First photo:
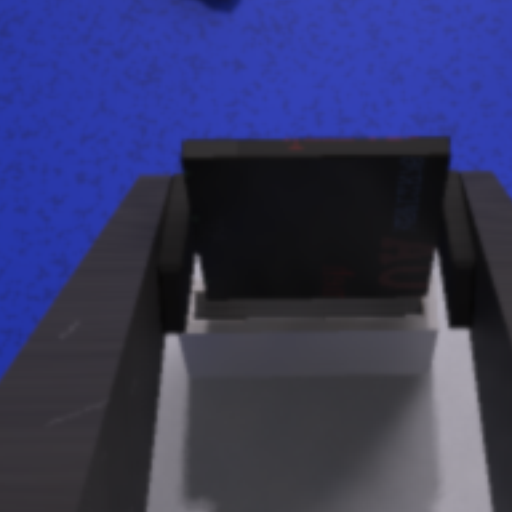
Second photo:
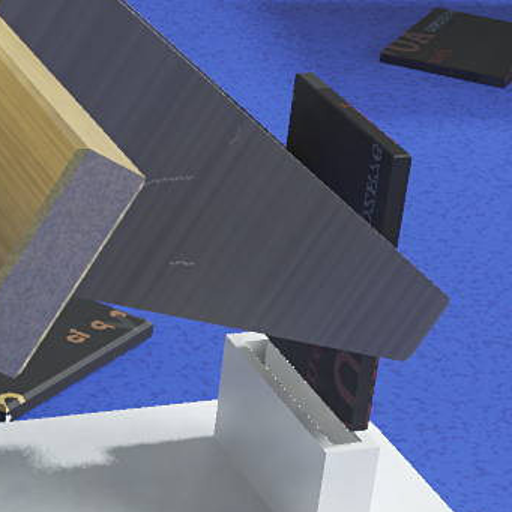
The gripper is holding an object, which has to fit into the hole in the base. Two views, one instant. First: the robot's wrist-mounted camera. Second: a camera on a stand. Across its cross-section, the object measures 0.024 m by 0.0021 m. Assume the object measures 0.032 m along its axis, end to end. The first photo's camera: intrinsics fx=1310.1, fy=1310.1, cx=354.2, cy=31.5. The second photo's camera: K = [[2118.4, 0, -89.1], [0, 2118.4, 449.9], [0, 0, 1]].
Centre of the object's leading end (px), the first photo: (317, 290)
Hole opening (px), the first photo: (308, 304)
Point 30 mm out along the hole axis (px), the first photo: (304, 174)
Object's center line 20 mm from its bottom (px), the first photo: (316, 208)
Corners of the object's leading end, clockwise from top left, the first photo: (207, 283), (426, 280), (427, 298), (206, 301)
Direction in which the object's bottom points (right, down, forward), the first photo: [-0.02, 0.56, 0.83]
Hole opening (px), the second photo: (299, 388)
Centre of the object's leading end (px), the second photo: (312, 380)
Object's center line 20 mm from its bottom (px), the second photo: (336, 216)
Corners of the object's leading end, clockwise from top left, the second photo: (261, 332), (278, 331), (367, 431), (349, 433)
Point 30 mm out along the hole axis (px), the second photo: (334, 139)
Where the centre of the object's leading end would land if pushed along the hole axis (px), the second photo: (310, 391)
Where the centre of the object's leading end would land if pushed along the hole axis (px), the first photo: (317, 296)
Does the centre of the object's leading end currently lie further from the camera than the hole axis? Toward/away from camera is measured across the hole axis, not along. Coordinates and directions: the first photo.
Yes
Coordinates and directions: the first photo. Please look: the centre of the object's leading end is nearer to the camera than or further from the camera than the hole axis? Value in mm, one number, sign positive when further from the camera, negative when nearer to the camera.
0.9
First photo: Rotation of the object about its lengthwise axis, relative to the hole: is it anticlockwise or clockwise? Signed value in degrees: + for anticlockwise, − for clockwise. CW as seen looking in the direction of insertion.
0.0
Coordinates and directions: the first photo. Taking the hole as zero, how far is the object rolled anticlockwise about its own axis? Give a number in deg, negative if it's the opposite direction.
0.0
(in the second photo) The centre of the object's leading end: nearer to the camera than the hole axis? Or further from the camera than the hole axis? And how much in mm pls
0.5 mm nearer
